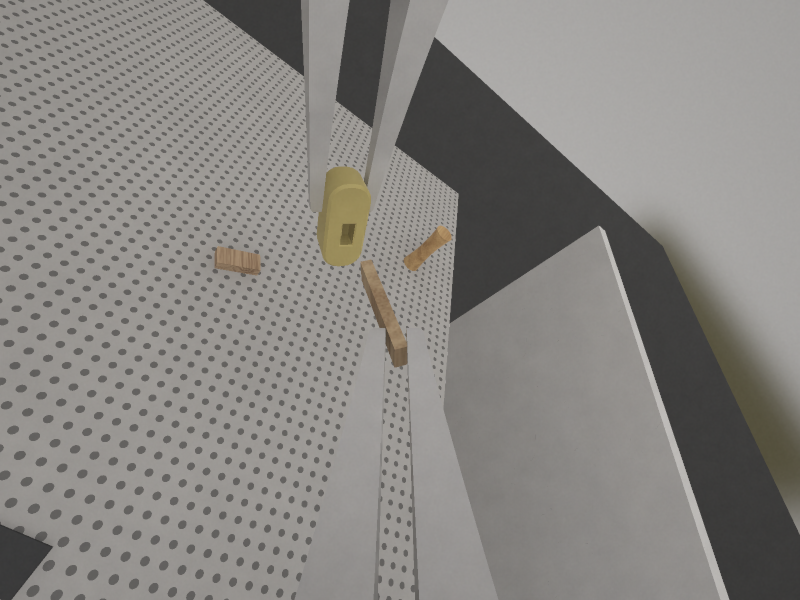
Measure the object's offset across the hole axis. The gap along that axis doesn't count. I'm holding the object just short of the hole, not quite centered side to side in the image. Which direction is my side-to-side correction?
Leftward.

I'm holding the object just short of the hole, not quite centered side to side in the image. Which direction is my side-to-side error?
Rightward.

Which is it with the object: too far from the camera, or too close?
Too close to the camera, 5 mm.

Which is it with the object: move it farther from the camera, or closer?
Move it farther from the camera, 5 mm.

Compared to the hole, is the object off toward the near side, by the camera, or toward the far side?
Toward the near side, 5 mm.

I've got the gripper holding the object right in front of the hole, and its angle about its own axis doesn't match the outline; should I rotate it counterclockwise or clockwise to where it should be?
Rotate it 12° clockwise.
